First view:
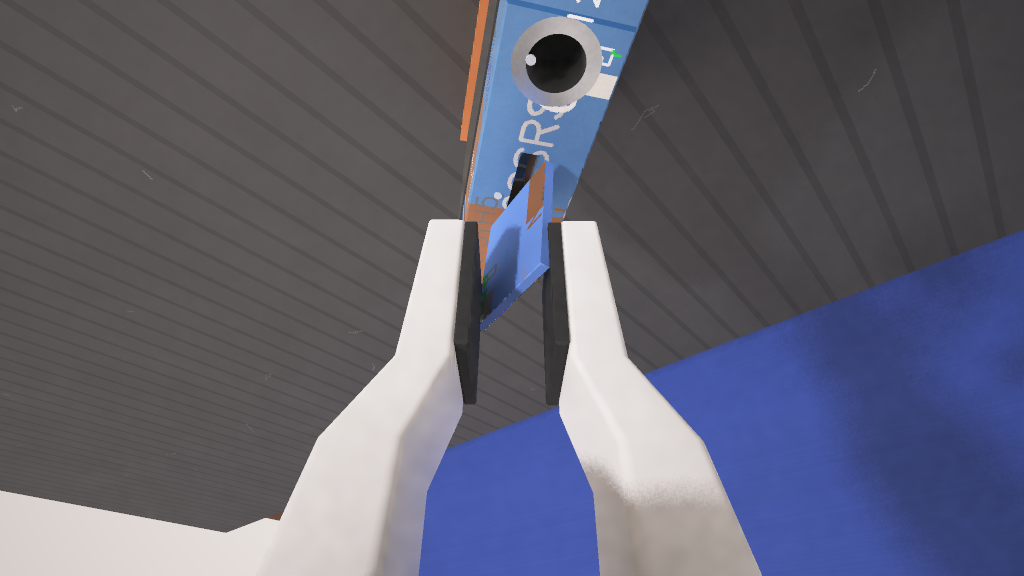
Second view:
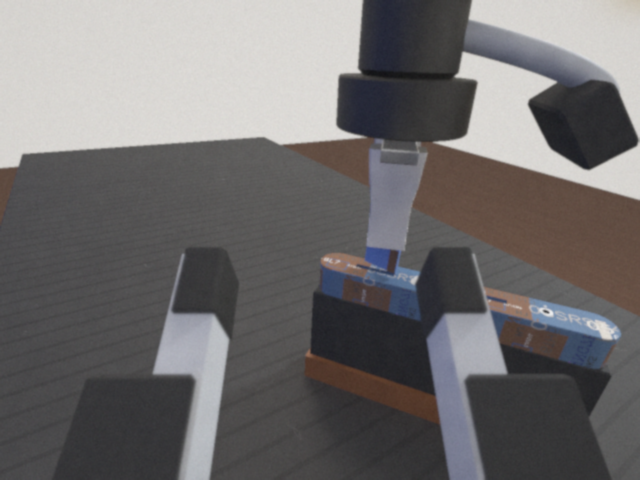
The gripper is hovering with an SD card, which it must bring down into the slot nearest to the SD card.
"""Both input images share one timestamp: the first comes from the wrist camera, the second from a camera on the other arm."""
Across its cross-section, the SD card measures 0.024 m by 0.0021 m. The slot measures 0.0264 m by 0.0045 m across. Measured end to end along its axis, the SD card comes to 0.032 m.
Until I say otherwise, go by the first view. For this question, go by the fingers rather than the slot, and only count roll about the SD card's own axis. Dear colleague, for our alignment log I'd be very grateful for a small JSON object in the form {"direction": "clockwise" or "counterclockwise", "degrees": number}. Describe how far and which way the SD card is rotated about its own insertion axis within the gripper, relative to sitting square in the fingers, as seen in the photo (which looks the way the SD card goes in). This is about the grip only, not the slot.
{"direction": "clockwise", "degrees": 32}
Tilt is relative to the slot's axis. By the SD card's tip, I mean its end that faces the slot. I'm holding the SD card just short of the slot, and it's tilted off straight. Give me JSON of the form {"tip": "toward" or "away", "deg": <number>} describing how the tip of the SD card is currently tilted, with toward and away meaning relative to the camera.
{"tip": "away", "deg": 2}
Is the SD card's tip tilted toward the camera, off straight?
No.
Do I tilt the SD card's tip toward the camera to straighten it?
Yes.
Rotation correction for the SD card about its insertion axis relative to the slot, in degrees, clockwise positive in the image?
-20
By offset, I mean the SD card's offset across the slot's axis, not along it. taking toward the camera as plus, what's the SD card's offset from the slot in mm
+3 mm
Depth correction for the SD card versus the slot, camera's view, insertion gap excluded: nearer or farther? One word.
farther
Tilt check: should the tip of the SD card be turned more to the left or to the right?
left
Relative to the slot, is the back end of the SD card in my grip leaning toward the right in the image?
No
